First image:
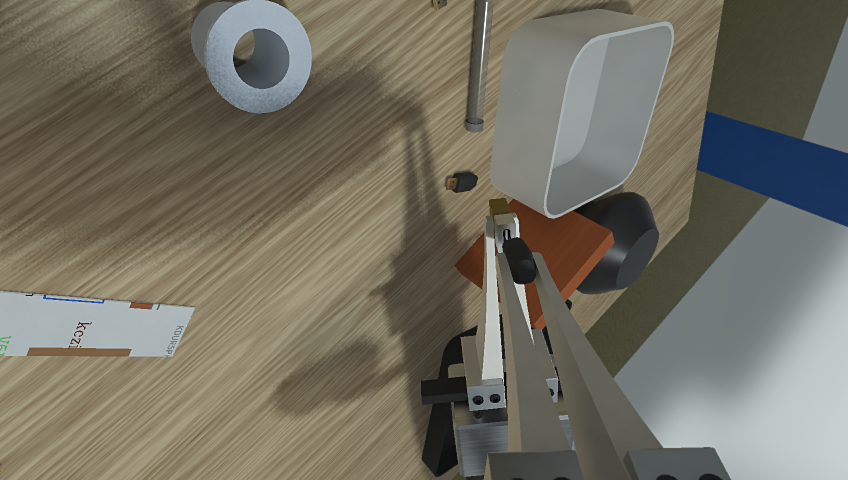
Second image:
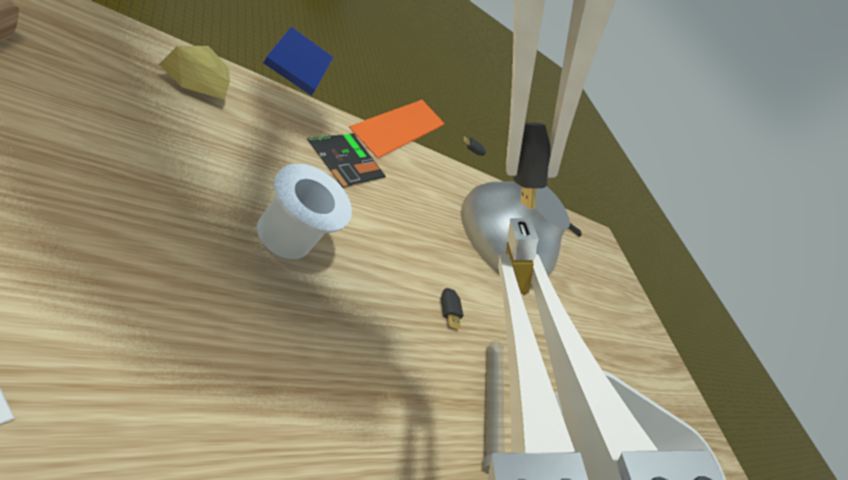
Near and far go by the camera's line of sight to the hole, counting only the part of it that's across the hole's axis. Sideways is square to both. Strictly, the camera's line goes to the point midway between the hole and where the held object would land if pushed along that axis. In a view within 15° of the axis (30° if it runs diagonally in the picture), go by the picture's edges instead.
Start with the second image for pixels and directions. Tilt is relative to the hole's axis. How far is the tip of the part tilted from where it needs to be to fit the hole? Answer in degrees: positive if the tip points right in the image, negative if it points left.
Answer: +4°
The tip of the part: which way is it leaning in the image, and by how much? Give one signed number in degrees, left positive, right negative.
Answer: -4°
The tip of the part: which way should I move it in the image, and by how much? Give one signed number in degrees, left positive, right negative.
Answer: 4°
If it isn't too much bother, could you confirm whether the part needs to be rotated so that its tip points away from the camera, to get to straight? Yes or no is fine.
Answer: Yes
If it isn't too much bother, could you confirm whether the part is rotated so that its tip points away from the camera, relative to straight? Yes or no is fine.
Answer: No
